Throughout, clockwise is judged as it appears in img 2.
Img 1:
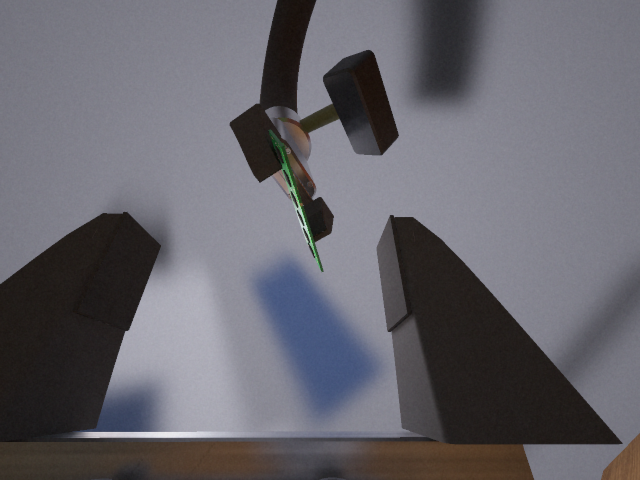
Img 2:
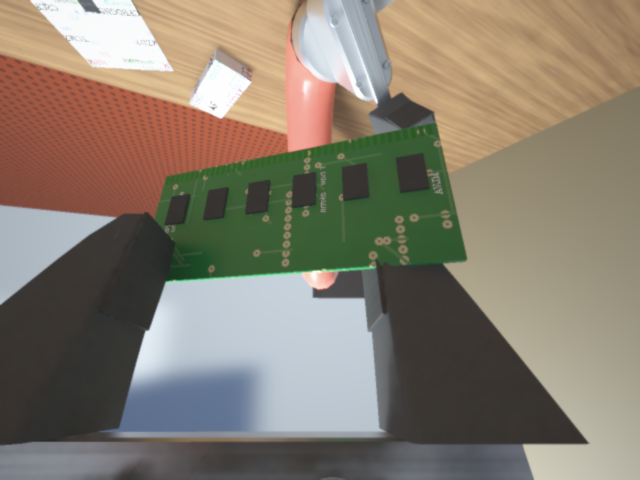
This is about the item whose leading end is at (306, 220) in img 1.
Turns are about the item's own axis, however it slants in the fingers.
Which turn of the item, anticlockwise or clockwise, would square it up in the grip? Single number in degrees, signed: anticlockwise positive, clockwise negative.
-17
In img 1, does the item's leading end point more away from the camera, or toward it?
toward
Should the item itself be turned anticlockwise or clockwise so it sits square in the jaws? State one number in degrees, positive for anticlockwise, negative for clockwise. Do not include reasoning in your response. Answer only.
-17
